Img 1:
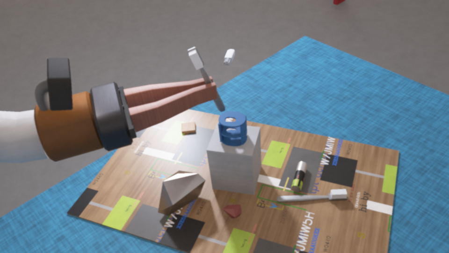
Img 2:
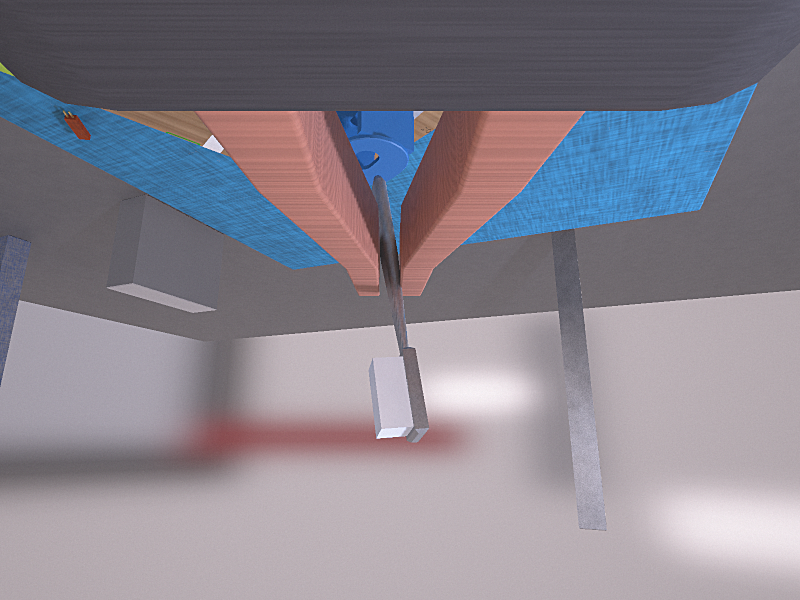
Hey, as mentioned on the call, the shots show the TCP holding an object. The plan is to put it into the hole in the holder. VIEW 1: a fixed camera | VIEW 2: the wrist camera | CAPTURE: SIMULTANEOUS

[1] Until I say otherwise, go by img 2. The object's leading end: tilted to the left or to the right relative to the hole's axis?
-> left
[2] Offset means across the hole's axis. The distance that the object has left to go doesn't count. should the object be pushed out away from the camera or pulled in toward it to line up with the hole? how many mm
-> pushed out away from the camera, 7.8 mm
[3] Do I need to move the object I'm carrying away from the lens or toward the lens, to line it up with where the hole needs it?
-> I need to move it away from the lens.
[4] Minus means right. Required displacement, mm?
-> 5.4 mm
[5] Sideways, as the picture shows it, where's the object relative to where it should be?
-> Too far right
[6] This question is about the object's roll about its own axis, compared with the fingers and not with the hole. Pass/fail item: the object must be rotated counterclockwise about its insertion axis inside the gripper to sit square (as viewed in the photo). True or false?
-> True
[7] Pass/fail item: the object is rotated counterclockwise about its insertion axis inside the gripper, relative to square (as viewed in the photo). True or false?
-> False
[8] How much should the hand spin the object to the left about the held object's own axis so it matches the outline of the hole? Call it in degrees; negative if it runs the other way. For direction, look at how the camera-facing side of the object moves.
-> -22
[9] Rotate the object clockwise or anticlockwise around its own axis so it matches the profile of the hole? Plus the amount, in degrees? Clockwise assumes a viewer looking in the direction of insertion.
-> 22° clockwise
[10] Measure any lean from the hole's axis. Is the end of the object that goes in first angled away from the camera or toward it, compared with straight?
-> away
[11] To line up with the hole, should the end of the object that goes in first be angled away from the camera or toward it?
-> toward
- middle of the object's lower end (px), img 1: (222, 110)
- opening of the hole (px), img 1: (230, 119)
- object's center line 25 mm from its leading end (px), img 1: (215, 96)
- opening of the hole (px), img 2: (363, 160)
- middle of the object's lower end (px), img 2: (377, 180)
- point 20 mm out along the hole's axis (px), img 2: (362, 205)
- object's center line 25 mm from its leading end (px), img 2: (385, 230)
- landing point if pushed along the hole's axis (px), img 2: (377, 150)
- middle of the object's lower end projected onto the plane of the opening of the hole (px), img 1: (223, 118)
